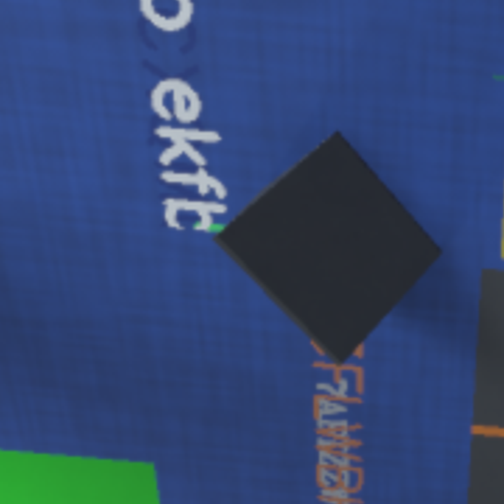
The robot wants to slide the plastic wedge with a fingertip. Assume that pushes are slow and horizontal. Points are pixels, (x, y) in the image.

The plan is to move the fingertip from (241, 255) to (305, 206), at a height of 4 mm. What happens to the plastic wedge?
It slides, and turns clockwise by about 40° (seen from above).
